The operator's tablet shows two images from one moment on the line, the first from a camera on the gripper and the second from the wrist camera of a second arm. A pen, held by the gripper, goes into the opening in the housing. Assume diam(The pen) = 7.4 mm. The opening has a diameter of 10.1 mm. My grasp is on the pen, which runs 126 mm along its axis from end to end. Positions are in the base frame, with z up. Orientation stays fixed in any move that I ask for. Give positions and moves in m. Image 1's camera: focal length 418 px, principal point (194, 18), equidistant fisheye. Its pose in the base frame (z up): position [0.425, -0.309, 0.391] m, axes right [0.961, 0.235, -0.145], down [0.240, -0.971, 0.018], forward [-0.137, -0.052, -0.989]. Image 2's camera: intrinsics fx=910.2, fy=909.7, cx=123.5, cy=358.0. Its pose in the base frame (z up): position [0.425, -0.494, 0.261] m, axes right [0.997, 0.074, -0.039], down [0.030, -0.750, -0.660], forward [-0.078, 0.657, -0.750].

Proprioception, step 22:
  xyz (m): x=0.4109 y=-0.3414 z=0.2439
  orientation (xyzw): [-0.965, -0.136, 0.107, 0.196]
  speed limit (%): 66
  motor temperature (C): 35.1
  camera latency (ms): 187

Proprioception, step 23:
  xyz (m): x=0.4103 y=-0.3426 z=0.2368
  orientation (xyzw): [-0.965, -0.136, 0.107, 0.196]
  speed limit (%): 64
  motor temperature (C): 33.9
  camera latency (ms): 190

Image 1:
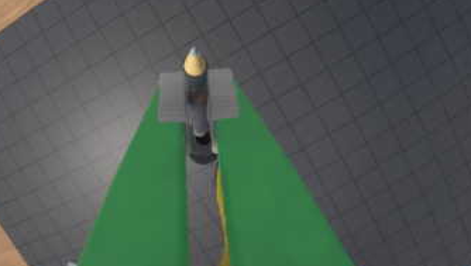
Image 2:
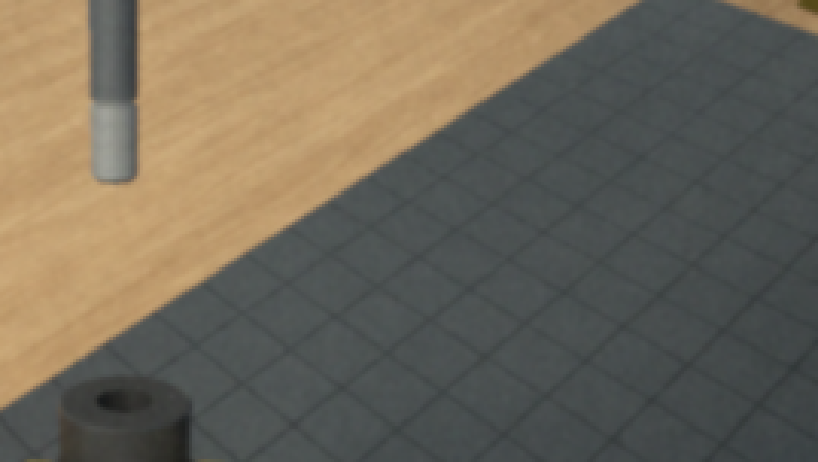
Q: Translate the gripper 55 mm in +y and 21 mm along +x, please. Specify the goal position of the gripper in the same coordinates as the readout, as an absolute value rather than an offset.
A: x=0.4313 y=-0.2876 z=0.2368
